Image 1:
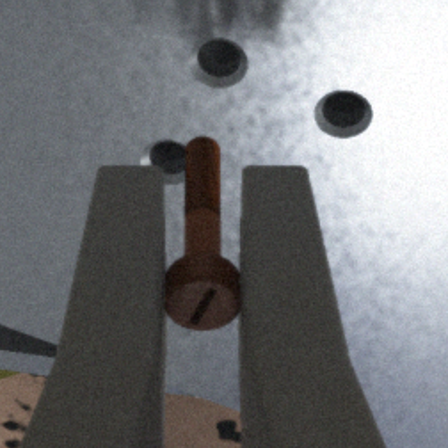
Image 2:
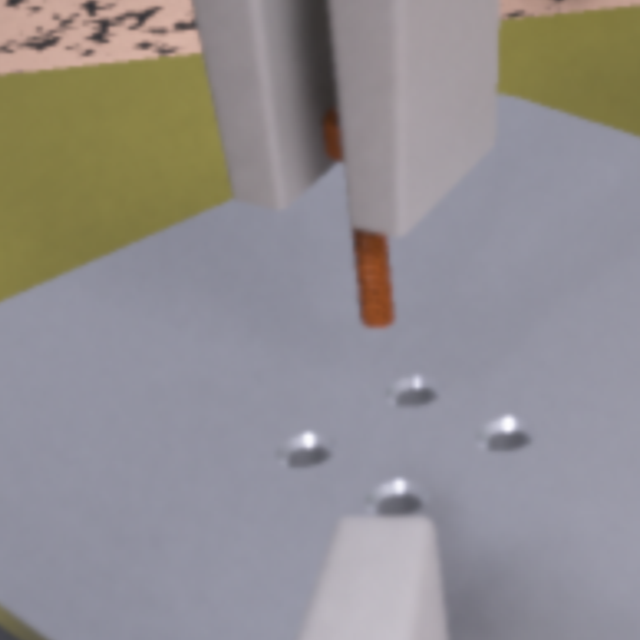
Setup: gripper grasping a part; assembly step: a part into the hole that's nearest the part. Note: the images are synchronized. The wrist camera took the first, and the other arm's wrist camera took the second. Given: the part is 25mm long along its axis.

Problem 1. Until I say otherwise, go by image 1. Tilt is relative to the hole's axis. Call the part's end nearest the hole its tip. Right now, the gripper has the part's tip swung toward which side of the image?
Left
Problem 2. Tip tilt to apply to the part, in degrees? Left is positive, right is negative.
-7°
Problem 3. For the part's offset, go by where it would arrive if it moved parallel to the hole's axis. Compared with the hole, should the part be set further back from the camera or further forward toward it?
Further forward
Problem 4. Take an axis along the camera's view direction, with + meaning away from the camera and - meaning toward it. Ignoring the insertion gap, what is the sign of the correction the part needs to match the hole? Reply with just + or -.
-
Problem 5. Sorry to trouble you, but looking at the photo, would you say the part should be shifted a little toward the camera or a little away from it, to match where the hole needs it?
toward
